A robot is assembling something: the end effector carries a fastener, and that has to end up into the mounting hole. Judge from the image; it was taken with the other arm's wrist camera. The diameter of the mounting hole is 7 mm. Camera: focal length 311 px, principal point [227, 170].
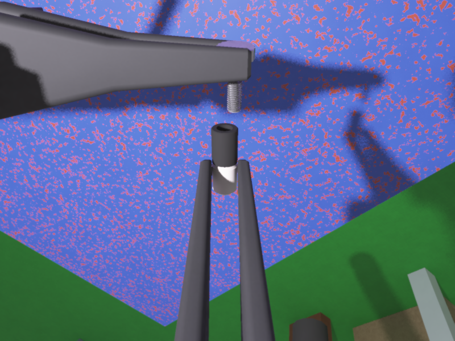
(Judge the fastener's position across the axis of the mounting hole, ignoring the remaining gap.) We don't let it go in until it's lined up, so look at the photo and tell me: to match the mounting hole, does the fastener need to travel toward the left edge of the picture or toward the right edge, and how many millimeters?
Toward the left edge, 4 mm
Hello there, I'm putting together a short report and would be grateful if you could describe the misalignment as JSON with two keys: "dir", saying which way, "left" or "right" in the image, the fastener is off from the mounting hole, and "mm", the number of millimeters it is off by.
{"dir": "right", "mm": 4}
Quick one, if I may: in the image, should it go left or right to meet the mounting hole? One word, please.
left
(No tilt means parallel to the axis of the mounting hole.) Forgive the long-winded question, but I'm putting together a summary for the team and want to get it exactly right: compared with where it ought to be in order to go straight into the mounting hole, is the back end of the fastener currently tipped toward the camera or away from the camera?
Toward
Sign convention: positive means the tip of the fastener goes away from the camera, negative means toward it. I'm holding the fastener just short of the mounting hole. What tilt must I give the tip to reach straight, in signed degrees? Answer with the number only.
-9.4
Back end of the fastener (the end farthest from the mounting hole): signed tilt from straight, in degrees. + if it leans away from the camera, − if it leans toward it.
-9.4°
